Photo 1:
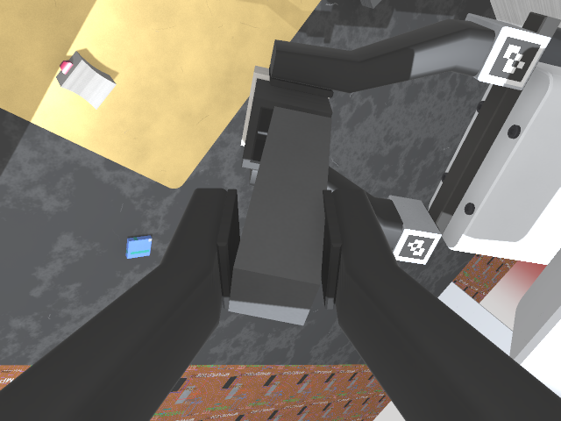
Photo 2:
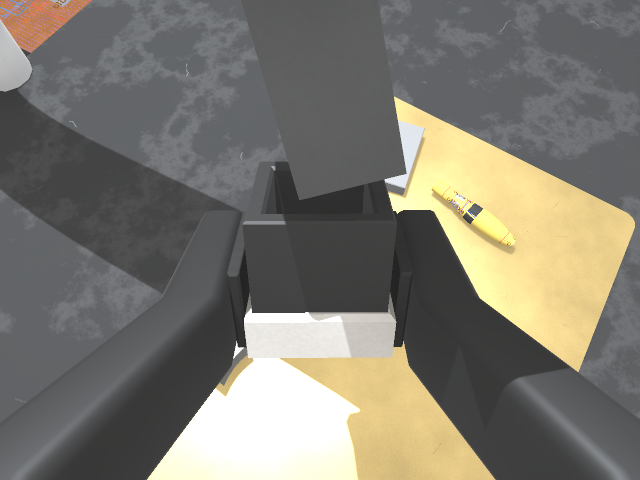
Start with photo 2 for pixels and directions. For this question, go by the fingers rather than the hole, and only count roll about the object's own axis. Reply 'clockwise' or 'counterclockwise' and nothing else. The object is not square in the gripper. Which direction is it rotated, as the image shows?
clockwise

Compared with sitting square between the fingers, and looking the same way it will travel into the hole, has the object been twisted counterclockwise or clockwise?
clockwise

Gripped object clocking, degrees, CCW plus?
-8°

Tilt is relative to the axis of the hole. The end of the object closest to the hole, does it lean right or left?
It leans right.

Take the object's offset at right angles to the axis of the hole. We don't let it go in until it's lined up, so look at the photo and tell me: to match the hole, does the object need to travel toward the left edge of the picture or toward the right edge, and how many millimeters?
Toward the left edge, 5.1 mm

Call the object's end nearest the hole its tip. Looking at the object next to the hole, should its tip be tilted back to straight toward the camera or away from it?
Its tip should be tilted back away from the camera.

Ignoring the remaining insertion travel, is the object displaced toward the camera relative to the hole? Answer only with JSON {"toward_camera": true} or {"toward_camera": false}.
{"toward_camera": true}

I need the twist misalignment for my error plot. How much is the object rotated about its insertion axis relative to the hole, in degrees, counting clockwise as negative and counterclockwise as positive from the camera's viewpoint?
3°
